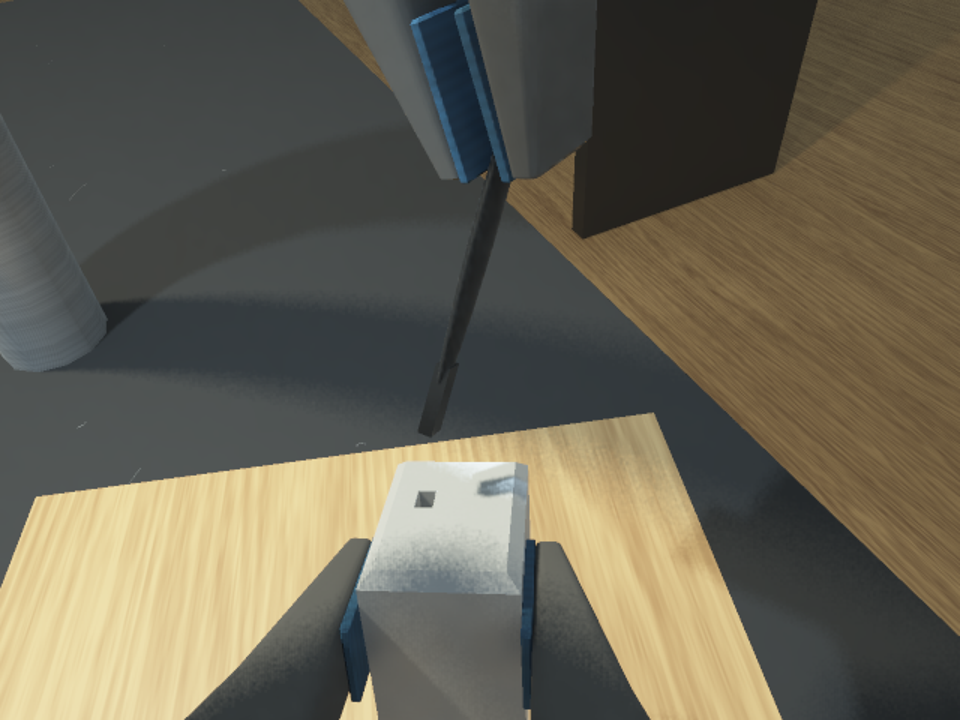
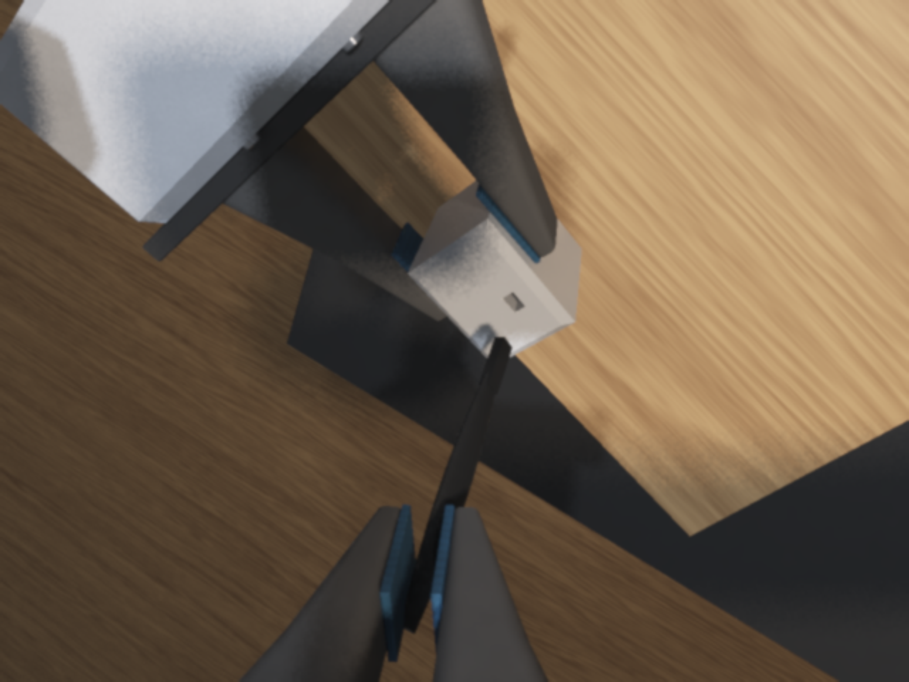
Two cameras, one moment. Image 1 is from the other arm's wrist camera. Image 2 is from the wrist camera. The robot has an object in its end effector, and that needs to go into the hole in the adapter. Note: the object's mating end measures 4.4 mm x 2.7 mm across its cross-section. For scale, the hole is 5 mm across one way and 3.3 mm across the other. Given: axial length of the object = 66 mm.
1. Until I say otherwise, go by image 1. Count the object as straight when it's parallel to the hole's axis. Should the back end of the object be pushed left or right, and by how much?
Left, 19.3°
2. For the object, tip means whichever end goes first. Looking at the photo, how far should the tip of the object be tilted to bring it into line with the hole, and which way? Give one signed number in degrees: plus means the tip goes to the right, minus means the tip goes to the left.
19.3°
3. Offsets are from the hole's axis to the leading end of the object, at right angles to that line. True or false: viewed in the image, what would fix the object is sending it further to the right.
False
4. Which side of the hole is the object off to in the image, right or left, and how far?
Right, 1.8 mm
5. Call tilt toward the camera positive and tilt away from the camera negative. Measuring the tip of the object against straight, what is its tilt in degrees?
+5.2°
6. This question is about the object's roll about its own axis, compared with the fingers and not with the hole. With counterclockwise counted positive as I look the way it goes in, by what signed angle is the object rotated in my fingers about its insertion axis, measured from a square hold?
25.0°
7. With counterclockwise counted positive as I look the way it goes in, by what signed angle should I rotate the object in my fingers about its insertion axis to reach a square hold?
-25.0°
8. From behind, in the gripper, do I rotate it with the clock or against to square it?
with
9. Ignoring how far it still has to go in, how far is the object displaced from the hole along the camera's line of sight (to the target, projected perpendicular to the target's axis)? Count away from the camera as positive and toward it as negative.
+0.7 mm
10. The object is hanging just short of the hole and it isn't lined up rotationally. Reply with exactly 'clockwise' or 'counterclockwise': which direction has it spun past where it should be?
clockwise
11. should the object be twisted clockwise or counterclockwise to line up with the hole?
counterclockwise
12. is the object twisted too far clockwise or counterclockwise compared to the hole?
clockwise
